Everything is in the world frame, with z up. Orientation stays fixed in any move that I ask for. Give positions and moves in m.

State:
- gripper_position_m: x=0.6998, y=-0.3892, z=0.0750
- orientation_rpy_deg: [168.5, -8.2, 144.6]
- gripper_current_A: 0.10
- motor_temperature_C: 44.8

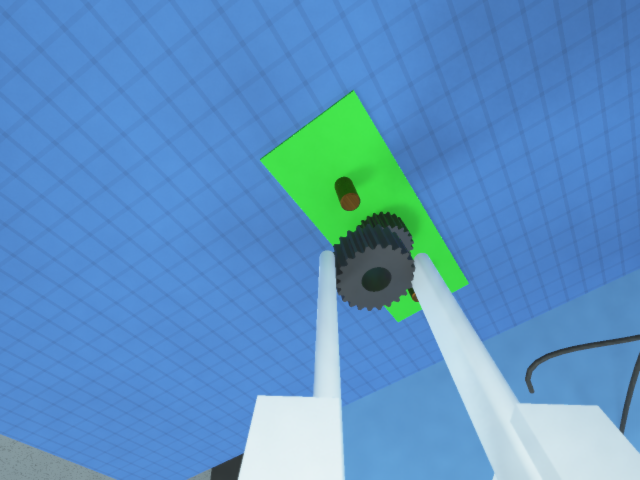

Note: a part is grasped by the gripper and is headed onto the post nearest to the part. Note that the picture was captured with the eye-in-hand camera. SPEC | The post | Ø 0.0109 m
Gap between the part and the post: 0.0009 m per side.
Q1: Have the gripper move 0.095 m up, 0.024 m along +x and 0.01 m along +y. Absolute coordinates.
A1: x=0.7238, y=-0.3792, z=0.1700
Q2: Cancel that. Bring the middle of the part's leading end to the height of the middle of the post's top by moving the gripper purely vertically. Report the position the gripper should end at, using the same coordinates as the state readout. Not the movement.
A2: x=0.6998, y=-0.3892, z=0.0359
